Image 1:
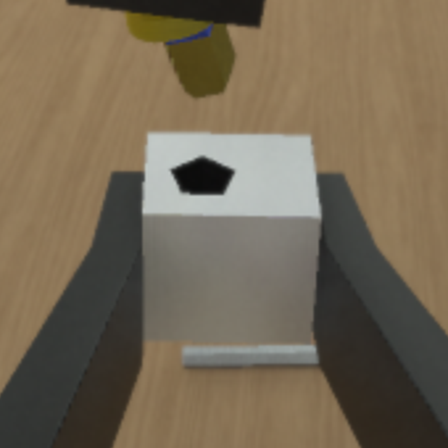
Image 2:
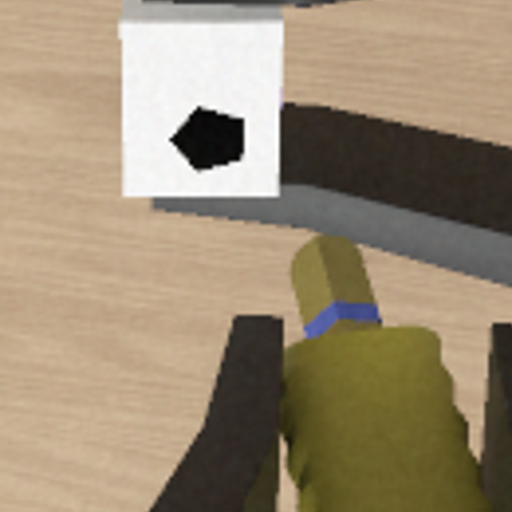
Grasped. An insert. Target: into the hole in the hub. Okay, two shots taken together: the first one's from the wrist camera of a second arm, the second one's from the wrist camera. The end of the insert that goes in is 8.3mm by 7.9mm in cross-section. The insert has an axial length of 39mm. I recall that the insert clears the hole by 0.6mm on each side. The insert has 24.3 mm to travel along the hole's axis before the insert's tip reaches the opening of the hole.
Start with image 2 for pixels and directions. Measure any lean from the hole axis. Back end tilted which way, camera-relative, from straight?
Away from the camera.

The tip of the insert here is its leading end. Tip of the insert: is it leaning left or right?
Left.

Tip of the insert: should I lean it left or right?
Right.

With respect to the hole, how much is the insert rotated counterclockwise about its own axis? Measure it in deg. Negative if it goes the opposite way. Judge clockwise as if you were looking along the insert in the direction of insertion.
0.0
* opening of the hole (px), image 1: (202, 176)
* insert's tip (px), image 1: (209, 82)
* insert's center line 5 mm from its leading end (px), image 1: (198, 53)
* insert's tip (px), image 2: (322, 250)
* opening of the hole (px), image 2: (210, 139)
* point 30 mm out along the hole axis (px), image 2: (214, 284)
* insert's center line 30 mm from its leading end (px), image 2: (386, 479)
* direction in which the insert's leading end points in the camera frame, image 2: [-0.20, -0.71, 0.68]
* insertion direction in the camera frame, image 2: [-0.05, -0.50, 0.87]
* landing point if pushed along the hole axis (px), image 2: (308, 136)
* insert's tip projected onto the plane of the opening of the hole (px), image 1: (205, 232)

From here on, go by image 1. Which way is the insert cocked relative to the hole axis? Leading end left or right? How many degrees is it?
right, 15.6°
